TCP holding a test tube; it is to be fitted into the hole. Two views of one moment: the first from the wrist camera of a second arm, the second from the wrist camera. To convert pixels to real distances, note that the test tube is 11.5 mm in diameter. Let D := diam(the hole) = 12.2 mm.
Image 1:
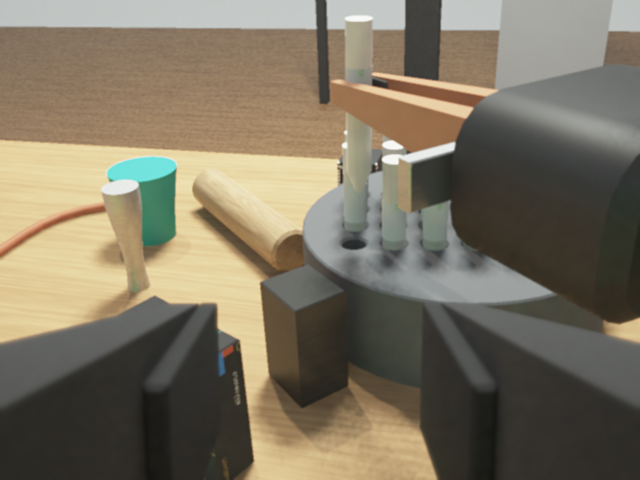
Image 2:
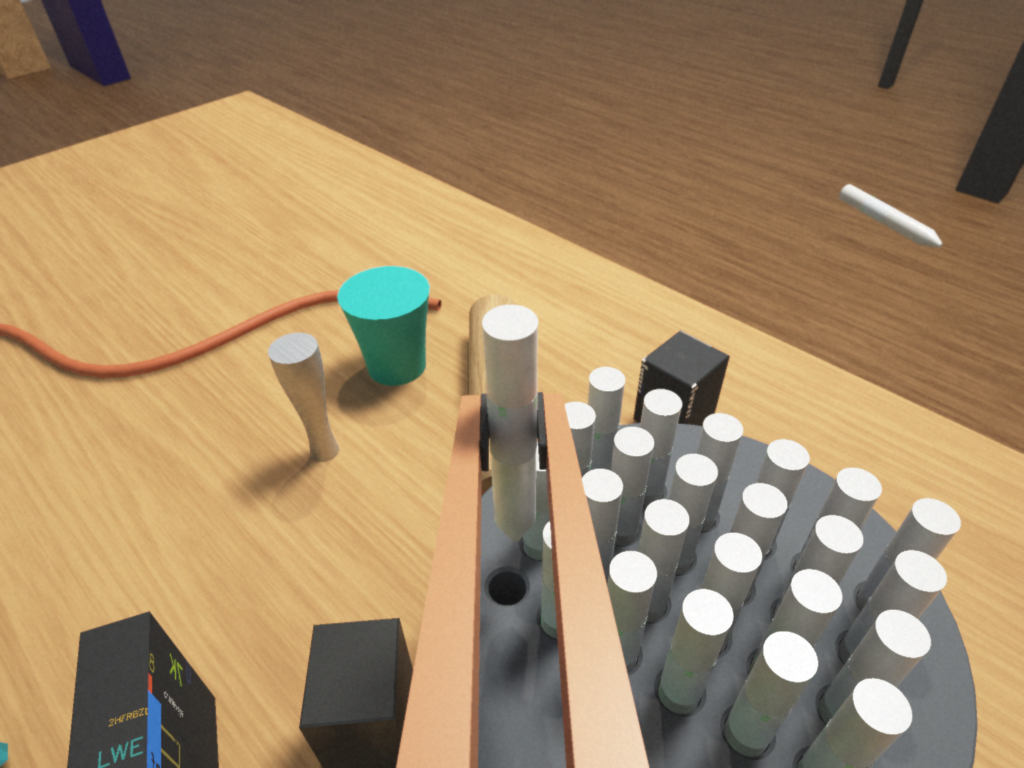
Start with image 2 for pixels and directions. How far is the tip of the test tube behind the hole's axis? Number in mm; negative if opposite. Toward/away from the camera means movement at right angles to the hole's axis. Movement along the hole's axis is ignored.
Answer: -0.5

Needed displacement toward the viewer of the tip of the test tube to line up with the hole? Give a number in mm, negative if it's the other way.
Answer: -0.5

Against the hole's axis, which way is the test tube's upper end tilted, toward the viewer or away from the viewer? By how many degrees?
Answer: 1° toward

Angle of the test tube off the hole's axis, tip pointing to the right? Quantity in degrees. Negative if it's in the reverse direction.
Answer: 0

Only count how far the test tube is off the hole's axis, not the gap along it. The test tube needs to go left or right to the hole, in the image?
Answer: Left

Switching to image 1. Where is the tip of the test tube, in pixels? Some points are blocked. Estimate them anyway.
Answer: [358, 191]

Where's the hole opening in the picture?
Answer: [354, 243]

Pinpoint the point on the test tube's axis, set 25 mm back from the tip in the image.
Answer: [358, 141]

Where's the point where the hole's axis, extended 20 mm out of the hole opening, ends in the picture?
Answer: [353, 206]

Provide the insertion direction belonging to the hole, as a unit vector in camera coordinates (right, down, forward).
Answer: [0.04, 0.88, 0.47]

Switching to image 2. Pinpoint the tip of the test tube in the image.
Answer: [515, 537]

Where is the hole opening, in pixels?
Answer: [507, 586]

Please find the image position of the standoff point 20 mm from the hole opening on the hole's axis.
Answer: [505, 550]

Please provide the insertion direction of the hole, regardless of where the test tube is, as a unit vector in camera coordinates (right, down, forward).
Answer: [0.02, 0.73, 0.69]

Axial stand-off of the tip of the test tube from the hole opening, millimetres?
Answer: 27.3 mm

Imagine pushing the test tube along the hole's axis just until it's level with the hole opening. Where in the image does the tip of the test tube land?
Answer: [516, 587]

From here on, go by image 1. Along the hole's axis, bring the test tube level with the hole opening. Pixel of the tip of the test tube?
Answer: [359, 241]

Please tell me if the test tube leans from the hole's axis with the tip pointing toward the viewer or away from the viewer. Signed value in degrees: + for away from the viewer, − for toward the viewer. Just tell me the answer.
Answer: 1
